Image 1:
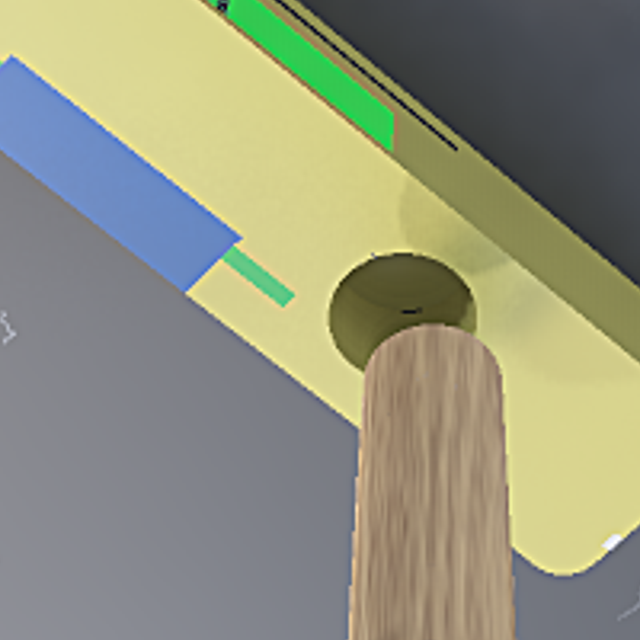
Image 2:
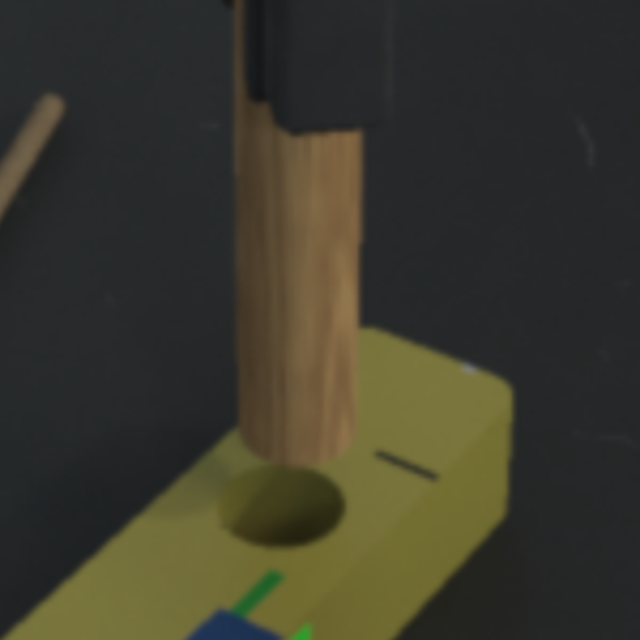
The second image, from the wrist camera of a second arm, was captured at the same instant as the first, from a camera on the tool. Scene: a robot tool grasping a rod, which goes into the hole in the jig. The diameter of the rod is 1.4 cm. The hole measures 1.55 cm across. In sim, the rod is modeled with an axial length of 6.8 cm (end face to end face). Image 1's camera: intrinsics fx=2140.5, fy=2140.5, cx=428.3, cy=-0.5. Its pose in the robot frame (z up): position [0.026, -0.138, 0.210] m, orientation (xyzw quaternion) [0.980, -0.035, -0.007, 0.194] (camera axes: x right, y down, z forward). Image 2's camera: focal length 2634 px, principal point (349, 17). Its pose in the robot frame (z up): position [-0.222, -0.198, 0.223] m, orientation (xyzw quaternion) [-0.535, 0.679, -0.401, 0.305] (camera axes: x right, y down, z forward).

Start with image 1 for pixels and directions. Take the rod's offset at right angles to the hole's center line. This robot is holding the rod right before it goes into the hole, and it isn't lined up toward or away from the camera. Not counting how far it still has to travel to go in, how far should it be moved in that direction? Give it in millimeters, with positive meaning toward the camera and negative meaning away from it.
+2.4 mm
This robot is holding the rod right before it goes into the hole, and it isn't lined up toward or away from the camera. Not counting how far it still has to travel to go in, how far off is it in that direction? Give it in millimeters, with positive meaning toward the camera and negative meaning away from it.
-2.4 mm
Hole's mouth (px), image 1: (402, 318)
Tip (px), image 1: (432, 385)
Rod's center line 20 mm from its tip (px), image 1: (432, 504)
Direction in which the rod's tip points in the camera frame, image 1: [0.00, -0.38, 0.93]
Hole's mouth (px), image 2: (280, 505)
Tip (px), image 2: (297, 428)
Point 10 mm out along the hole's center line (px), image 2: (281, 438)
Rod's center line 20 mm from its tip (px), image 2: (297, 290)
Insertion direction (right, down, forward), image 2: [-0.02, 0.87, 0.49]
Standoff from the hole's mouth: 8.7 mm
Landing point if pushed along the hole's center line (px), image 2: (297, 486)
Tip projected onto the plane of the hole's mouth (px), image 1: (432, 339)
